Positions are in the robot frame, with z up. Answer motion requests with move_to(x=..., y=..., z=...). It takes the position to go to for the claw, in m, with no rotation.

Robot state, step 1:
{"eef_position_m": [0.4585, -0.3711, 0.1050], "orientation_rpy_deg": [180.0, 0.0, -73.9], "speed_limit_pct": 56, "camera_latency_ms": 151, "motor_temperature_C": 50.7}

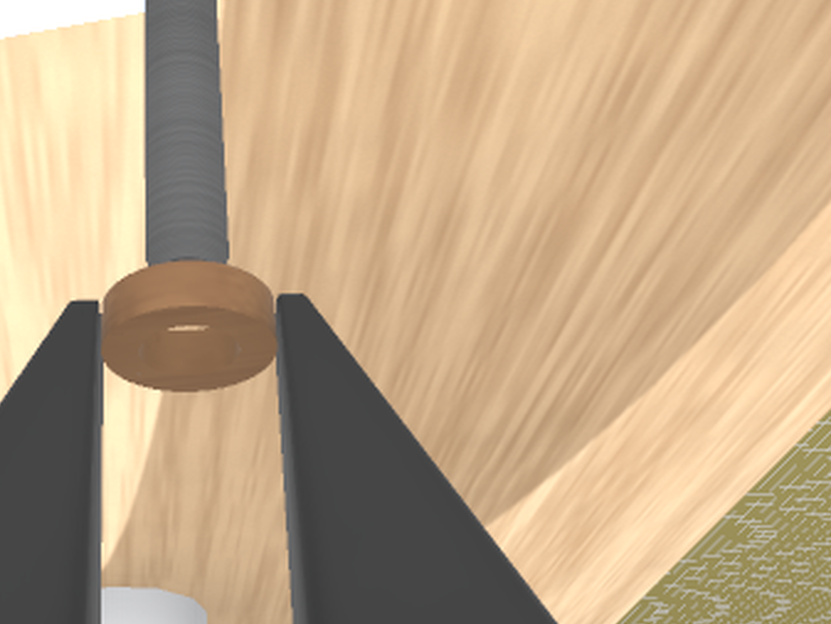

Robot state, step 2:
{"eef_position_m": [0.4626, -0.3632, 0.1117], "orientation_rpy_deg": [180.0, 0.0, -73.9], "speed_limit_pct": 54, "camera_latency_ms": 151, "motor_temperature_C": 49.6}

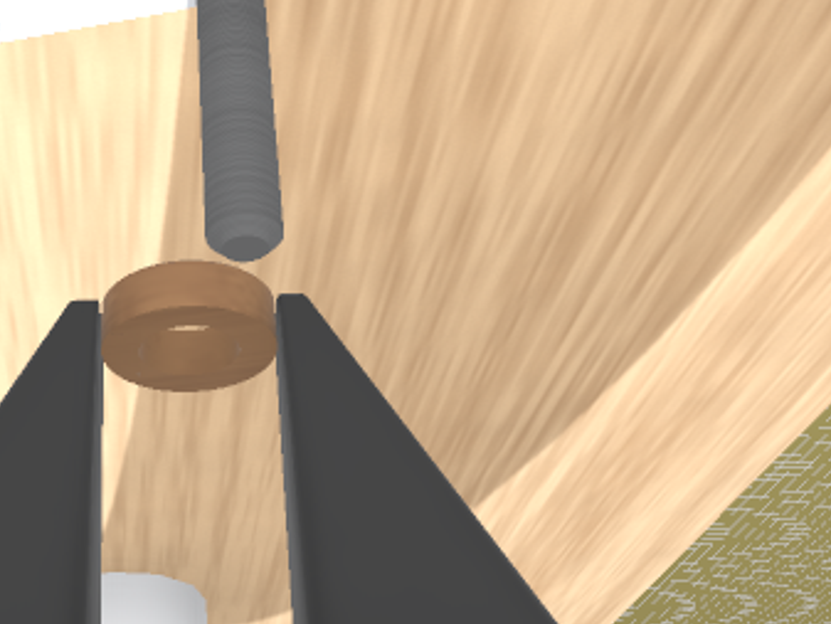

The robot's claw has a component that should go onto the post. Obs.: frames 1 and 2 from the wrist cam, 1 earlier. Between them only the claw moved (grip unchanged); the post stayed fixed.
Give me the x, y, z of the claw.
[0.4626, -0.3632, 0.1117]
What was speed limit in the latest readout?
54%
